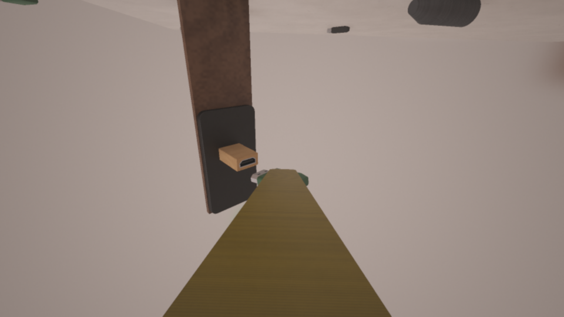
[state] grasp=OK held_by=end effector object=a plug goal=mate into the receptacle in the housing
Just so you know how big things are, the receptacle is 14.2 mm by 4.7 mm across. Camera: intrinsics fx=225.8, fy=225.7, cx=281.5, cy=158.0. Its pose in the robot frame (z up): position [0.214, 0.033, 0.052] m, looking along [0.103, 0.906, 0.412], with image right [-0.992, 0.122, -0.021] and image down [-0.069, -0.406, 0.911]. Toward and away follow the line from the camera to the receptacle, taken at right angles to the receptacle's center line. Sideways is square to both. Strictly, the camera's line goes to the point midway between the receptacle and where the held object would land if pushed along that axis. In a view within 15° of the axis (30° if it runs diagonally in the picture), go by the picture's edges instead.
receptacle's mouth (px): (247, 162)
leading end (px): (258, 174)
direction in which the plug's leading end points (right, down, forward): [-0.73, -0.11, 0.67]
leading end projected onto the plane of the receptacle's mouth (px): (236, 160)
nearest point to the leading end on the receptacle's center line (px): (270, 175)
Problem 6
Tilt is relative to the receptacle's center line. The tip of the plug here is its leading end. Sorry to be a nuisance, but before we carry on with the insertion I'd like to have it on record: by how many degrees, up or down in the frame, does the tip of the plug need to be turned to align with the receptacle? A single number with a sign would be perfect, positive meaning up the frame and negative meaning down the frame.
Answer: +12°
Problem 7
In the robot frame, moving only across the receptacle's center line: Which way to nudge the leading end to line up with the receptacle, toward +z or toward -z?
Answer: +z
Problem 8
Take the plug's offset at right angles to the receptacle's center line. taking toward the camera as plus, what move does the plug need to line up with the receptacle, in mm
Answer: -10.2 mm
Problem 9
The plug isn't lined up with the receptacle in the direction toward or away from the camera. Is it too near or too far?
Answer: Too near
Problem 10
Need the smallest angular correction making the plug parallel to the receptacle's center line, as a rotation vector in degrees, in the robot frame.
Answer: [-7, 8, 6]
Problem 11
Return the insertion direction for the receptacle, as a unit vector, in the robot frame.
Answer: [0.75, 0.66, 0.00]
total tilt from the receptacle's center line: 13 degrees
